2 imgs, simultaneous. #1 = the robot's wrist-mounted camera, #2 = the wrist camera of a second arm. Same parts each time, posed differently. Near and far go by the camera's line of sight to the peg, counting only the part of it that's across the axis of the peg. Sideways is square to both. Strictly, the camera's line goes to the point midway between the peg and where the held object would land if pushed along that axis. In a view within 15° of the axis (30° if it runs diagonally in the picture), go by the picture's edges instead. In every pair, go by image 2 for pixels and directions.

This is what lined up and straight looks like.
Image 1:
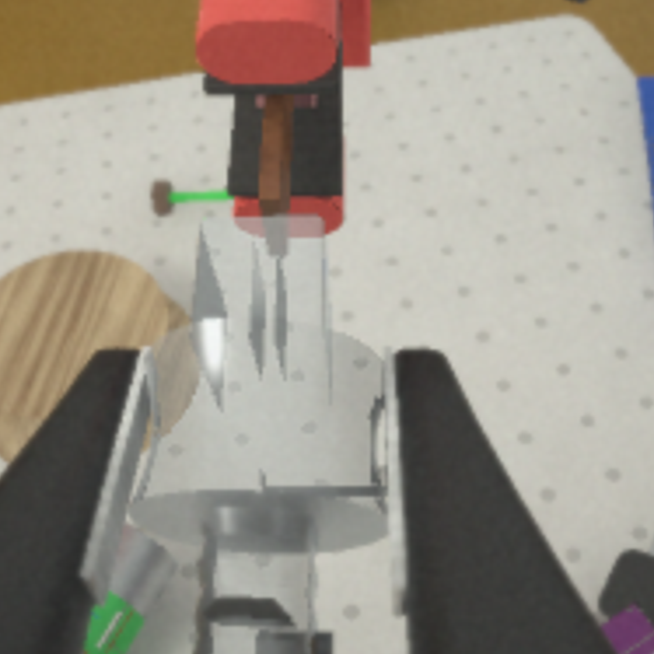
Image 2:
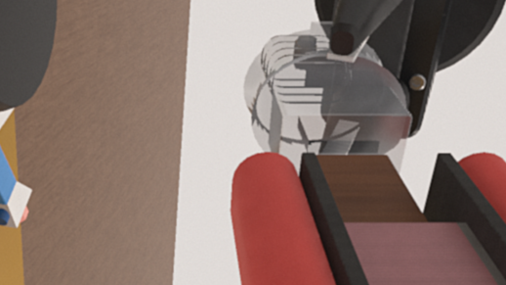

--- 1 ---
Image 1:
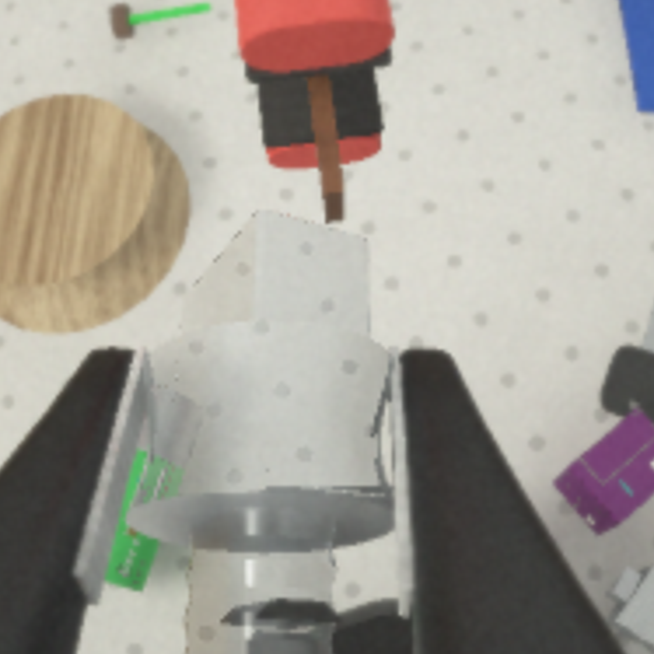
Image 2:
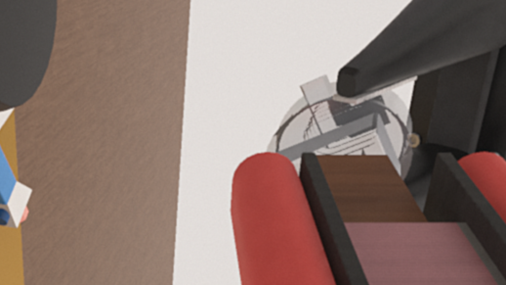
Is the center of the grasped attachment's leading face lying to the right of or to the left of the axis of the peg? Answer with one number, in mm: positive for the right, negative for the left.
-5.6
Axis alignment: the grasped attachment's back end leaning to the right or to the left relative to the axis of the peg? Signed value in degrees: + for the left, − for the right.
-12
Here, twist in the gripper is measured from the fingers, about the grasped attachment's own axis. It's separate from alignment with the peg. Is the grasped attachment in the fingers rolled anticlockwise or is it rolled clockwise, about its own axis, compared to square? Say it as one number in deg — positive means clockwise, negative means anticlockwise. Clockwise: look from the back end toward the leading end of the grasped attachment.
30
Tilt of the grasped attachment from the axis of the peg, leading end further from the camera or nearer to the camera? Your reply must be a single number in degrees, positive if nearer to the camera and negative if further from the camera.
15
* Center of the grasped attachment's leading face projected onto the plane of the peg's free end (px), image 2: [335, 200]
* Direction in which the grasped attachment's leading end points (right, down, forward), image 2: [-0.28, 0.43, -0.86]

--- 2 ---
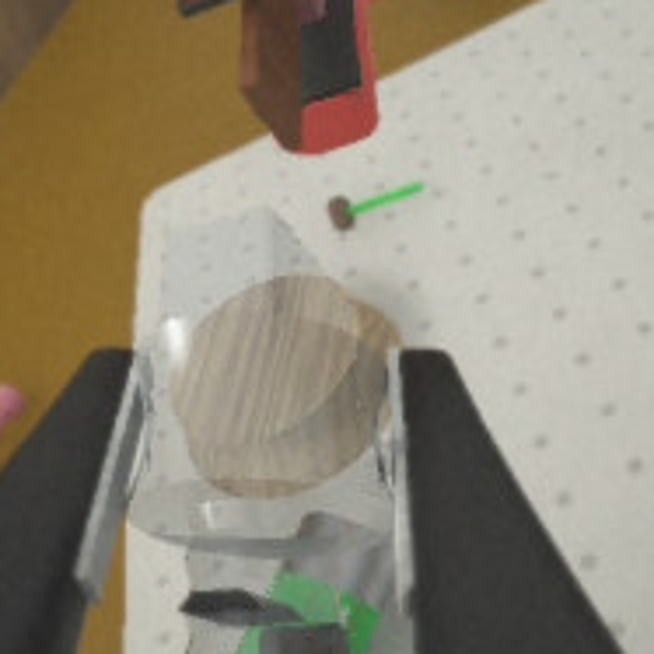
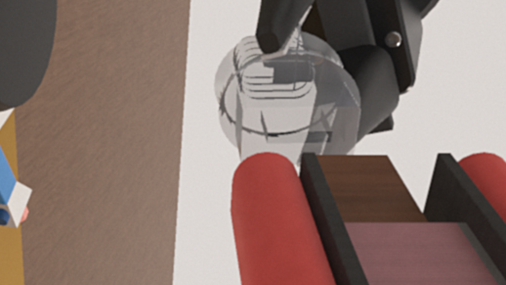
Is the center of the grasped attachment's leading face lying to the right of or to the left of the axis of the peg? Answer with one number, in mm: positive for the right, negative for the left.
-7.2
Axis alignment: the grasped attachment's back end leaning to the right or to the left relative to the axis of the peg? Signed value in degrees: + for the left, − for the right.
0
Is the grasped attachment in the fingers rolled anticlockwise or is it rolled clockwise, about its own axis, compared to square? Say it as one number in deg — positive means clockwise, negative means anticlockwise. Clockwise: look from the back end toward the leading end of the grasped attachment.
-21
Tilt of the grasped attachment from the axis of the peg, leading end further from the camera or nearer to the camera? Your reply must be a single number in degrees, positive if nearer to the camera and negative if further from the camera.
0
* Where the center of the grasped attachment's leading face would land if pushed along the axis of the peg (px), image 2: [316, 180]
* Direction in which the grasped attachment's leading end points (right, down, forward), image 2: [0.03, 0.55, -0.83]

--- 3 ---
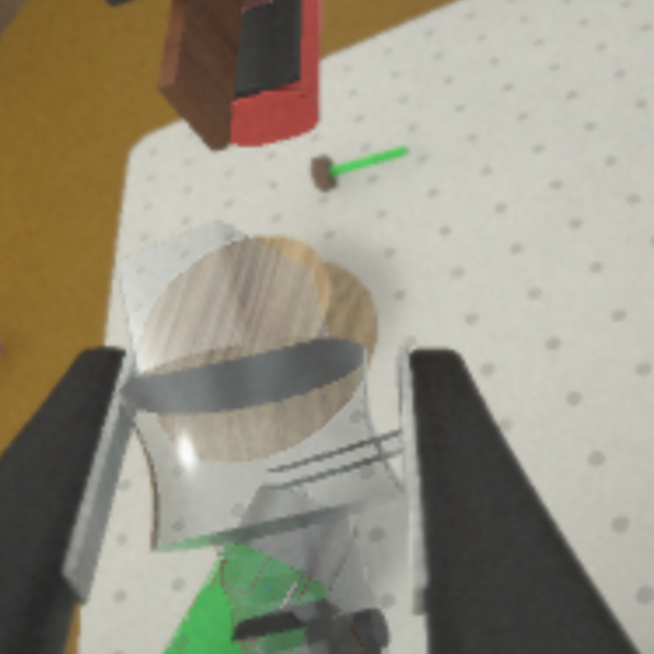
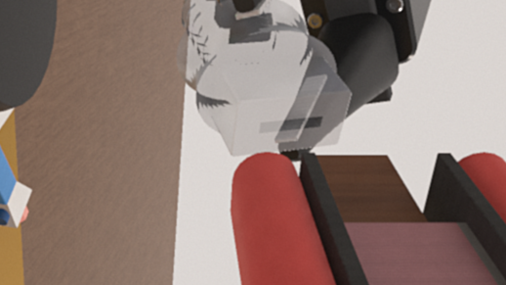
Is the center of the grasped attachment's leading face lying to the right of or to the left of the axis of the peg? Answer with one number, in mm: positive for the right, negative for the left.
-7.7
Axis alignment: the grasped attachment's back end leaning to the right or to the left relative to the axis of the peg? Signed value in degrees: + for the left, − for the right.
7
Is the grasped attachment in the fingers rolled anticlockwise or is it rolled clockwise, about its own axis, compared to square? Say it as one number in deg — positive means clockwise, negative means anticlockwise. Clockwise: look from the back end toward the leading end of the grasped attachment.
-21
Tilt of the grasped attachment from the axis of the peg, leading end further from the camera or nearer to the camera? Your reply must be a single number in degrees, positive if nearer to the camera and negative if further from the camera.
-16
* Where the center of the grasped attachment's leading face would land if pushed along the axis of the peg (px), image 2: [304, 160]
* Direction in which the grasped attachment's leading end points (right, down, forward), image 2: [0.26, 0.68, -0.69]

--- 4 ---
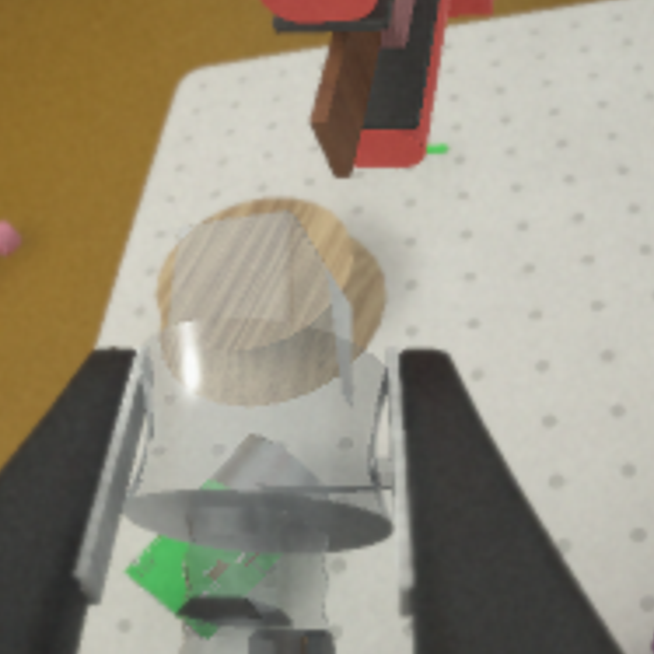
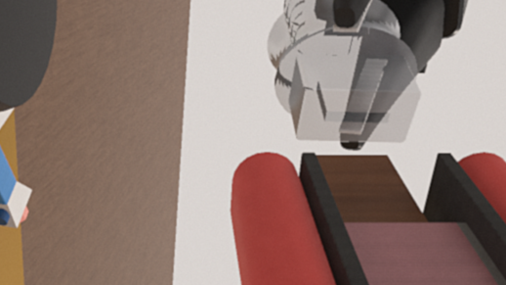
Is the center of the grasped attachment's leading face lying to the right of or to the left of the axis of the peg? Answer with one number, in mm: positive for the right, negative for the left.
5.2
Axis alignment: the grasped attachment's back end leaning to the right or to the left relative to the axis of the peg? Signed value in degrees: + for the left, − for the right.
-7
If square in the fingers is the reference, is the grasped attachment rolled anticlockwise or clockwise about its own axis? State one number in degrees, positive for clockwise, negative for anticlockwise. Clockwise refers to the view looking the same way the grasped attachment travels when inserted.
-14
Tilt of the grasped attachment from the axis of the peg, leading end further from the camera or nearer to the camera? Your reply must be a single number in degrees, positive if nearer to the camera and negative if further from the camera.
-10
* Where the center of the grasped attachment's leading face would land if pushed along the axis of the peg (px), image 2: [385, 165]
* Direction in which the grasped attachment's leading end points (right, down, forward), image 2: [0.02, 0.71, -0.70]

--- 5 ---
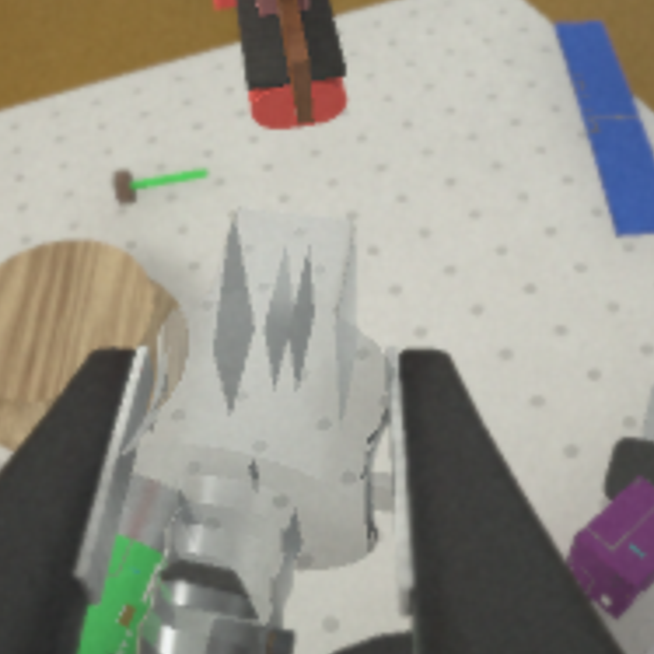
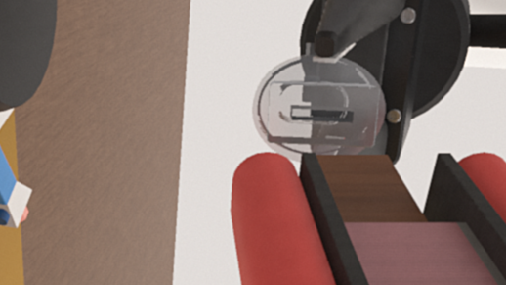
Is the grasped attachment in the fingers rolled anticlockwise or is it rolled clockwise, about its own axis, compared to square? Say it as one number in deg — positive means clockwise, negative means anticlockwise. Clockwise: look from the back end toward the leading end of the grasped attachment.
0
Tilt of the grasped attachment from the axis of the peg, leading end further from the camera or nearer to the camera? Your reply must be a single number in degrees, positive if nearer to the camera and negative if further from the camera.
20
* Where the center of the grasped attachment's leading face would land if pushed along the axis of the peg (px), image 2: [354, 182]
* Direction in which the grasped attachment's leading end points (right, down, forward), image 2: [-0.11, 0.26, -0.96]
